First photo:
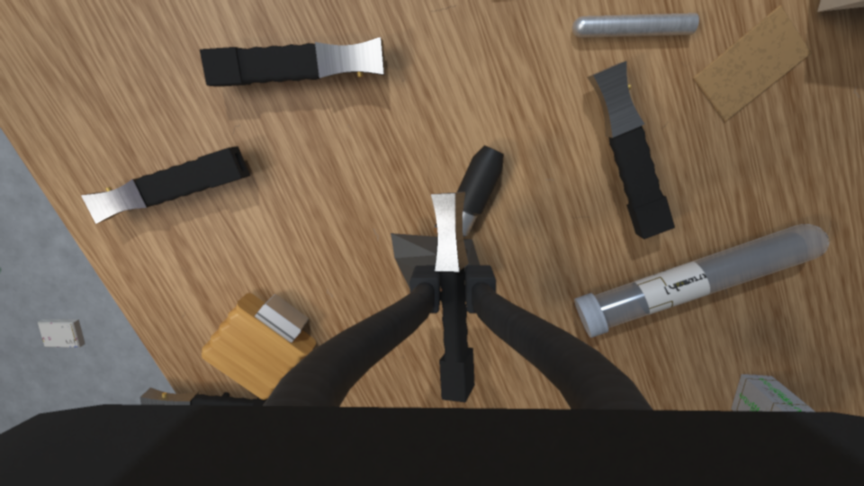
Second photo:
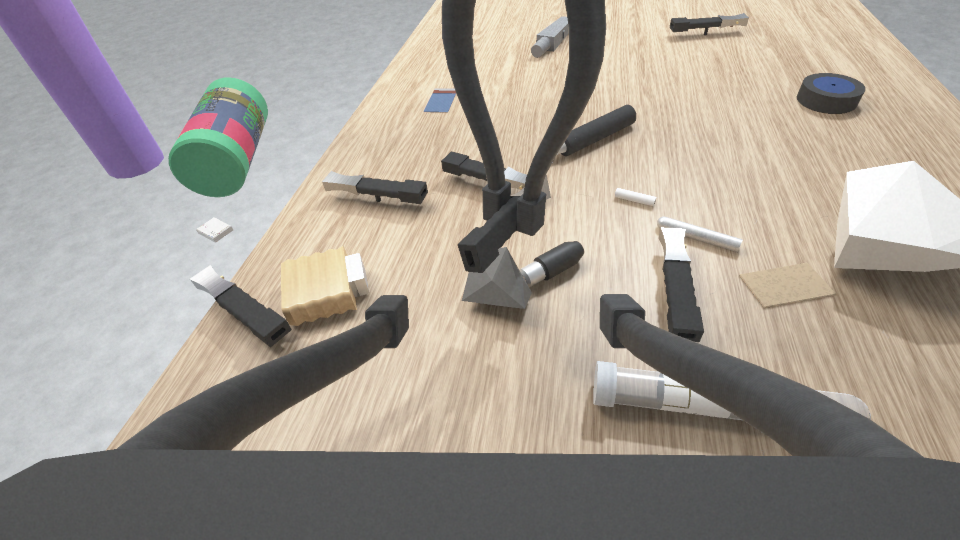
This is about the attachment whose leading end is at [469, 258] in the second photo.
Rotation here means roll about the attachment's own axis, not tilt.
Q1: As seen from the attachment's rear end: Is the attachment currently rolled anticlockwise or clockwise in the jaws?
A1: Clockwise

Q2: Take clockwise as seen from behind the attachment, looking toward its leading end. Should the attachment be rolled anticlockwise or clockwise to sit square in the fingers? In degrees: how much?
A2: 16° anticlockwise

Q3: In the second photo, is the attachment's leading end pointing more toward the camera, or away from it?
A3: Toward

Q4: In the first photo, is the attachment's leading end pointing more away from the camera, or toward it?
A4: Away
